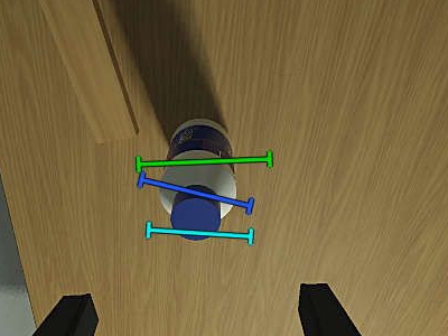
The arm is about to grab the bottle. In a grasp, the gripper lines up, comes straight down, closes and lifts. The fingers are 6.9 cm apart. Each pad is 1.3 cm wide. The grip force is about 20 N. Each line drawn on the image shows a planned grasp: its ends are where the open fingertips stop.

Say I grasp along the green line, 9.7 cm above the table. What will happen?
The fingers miss it, and close on air.
